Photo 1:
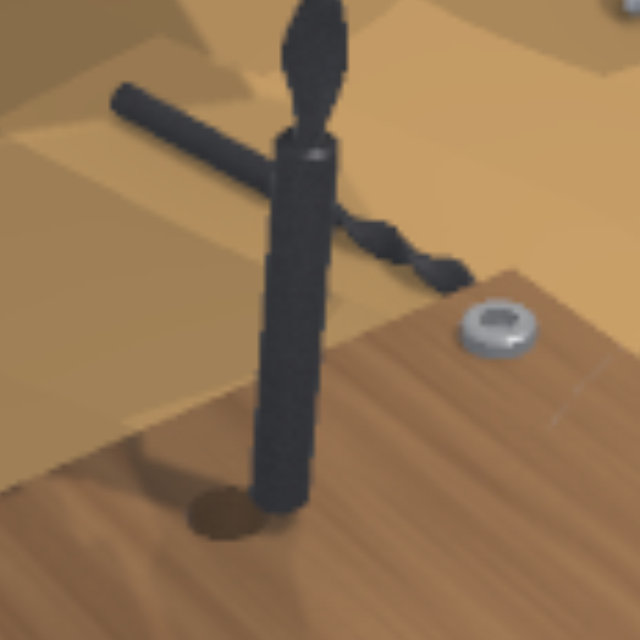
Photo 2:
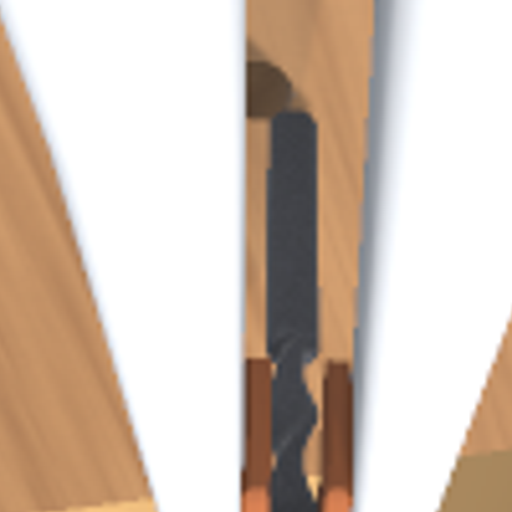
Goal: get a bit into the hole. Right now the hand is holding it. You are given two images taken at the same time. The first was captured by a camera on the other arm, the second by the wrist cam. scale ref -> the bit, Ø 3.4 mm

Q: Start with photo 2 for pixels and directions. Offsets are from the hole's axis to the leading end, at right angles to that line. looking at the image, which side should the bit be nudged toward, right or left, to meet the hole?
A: left
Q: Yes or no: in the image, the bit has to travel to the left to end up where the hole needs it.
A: Yes
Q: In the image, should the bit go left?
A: Yes
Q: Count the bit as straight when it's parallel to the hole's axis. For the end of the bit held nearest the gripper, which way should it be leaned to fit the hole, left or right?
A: left
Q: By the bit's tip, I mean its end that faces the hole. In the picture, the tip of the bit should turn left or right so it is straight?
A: right
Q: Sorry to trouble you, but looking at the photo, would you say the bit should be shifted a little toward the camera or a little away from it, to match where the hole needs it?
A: toward
